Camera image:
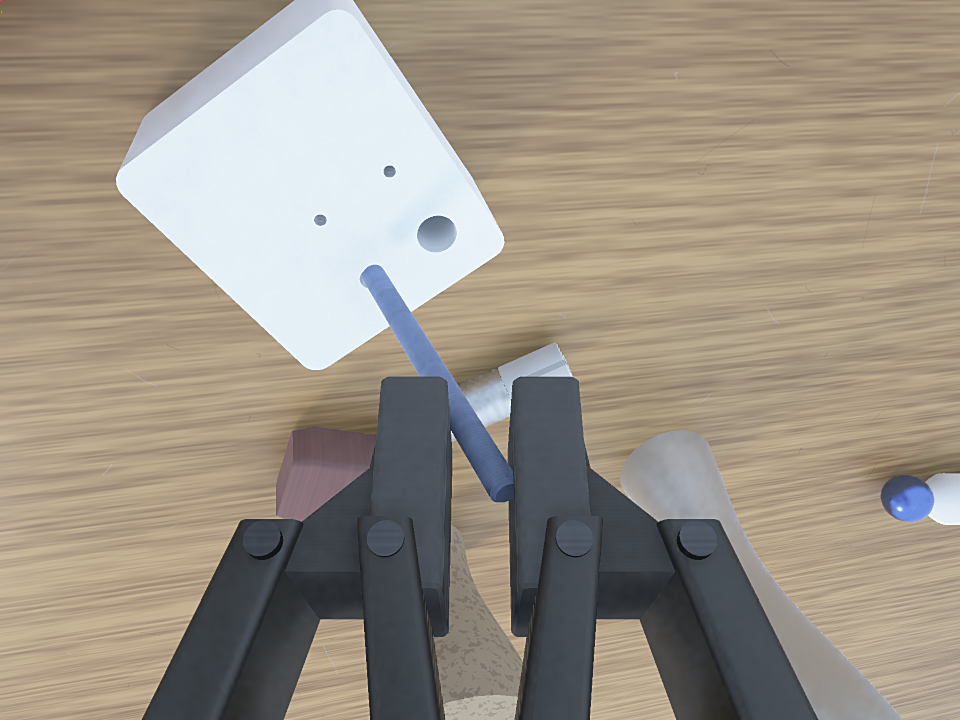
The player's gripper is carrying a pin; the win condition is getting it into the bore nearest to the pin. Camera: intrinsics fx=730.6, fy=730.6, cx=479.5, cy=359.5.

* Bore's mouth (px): [371, 278]
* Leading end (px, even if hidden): [372, 273]
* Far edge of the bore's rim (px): [373, 288]
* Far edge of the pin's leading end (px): [373, 280]
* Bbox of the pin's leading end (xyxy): [364, 265, 380, 280]
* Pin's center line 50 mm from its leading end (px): [468, 430]
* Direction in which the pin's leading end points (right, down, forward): [-0.40, -0.57, 0.72]
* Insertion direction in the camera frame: [-0.21, -0.58, 0.79]
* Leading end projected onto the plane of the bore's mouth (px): [370, 263]
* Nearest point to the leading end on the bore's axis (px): [373, 288]

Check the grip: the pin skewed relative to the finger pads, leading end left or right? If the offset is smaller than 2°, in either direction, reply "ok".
Left

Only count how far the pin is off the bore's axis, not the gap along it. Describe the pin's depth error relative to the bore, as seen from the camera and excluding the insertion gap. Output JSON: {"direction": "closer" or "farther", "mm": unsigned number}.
{"direction": "closer", "mm": 3.5}

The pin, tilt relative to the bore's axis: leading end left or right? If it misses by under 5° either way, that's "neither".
Left

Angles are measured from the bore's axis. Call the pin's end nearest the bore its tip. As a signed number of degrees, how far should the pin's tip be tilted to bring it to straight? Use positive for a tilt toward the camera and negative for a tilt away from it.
-3°

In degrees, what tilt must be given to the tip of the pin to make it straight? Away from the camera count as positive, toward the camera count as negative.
+3°
